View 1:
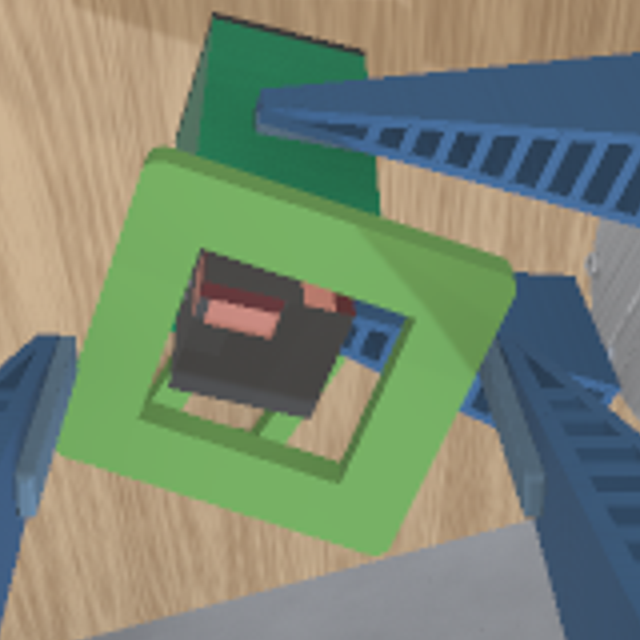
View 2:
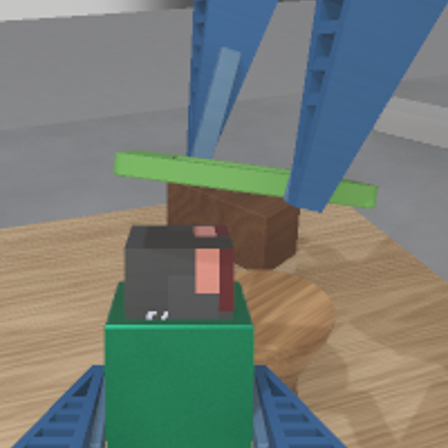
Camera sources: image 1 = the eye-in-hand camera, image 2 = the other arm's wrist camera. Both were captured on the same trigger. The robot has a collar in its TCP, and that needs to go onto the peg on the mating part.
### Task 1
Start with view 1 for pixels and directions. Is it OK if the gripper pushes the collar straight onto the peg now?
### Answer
Not yet. Tilt the collar's tail end 3 degrees to the right and 8 degrees away from the viewer, pivoting on its leading end. Turn it 2 degrees anticlockwise, as seen from its tail end. Shift the collar 12.6 mm away from the viewer. Then slide it straight on.
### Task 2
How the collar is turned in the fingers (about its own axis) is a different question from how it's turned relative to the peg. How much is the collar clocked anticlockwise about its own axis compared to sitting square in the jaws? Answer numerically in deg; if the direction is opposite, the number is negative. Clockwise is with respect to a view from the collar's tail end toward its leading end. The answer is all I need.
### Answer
-19
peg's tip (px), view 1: (259, 353)
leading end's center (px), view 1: (274, 350)
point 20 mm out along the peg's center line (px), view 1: (255, 465)
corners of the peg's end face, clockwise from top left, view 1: (204, 281), (355, 316), (310, 419), (168, 388)
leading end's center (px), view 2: (236, 184)
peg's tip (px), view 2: (179, 235)
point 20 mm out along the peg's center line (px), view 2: (179, 146)
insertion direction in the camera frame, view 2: [0.00, 0.99, 0.15]
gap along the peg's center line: 11.5 mm
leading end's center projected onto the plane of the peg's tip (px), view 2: (235, 234)
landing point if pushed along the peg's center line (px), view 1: (276, 290)
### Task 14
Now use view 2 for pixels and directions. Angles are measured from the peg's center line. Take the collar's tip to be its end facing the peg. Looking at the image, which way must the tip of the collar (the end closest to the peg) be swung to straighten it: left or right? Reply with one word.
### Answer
right
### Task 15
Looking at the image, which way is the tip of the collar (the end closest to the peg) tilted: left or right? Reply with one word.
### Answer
left
